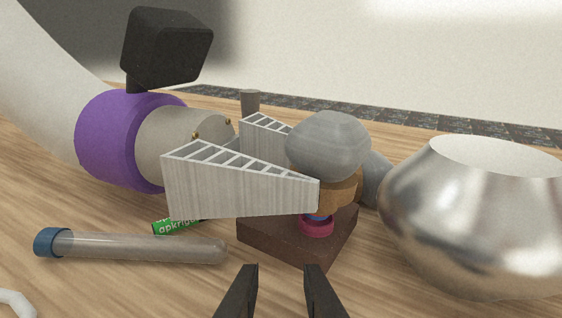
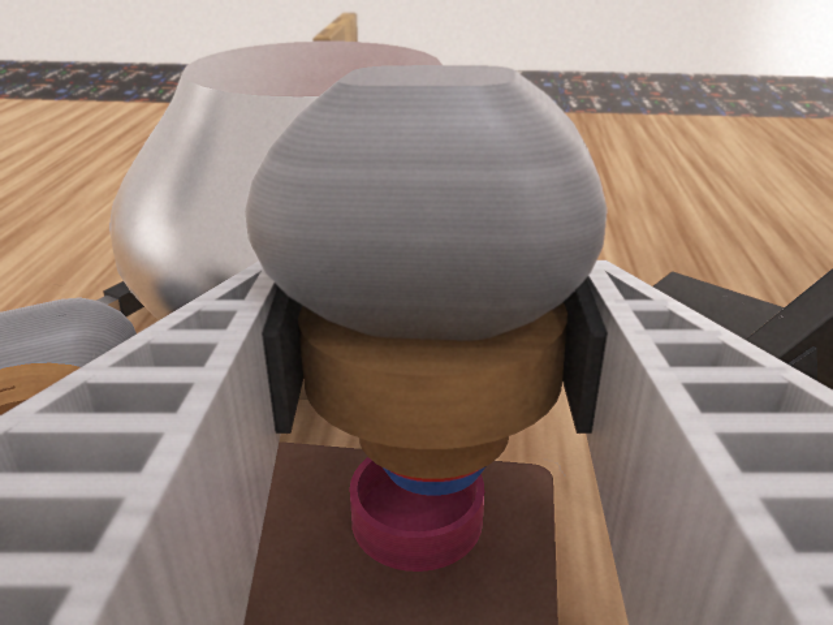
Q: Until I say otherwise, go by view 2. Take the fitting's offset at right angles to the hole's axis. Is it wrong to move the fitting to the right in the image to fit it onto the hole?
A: Yes

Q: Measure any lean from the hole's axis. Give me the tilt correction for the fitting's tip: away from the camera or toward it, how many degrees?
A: Away from the camera, 5°
